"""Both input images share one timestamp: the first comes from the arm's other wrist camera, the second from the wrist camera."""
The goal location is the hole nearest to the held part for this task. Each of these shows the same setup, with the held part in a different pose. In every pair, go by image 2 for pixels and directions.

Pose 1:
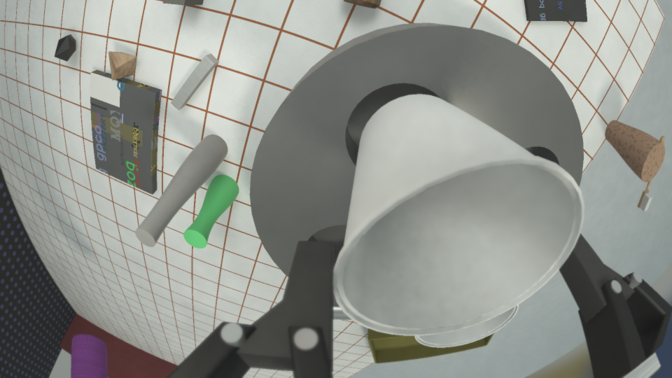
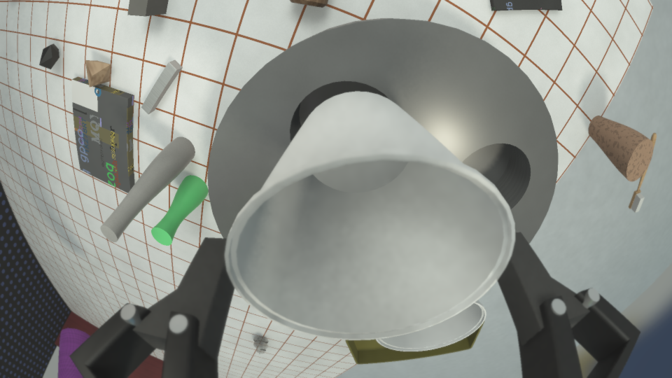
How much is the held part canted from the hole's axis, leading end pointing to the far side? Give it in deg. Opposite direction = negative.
-2

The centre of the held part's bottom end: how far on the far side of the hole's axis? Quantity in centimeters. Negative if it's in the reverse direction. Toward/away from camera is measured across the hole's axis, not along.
+0.08
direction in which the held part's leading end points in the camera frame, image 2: [0.00, -0.60, 0.80]

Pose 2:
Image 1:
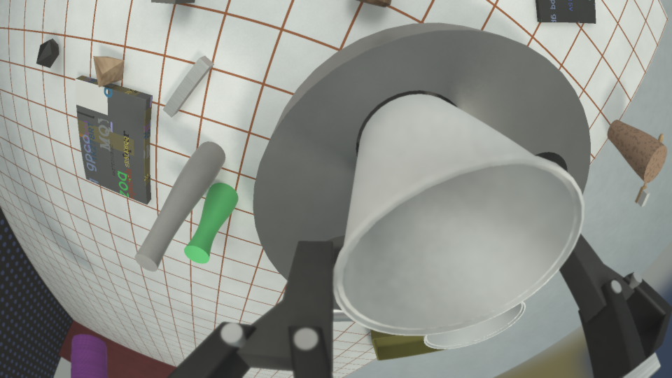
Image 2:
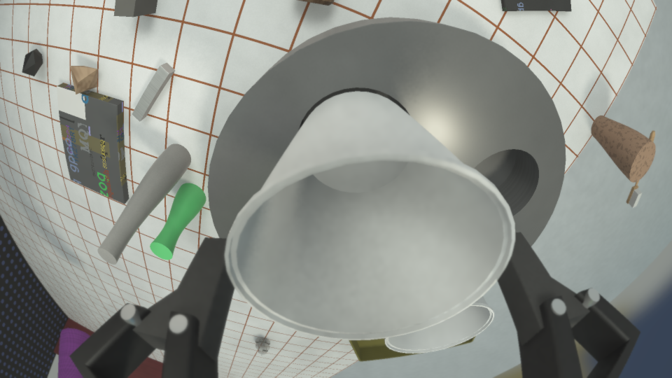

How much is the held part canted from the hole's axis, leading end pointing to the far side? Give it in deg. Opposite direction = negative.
0

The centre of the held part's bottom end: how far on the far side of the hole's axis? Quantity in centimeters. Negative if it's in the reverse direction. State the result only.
0.00
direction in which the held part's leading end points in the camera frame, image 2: [0.00, -0.60, 0.80]
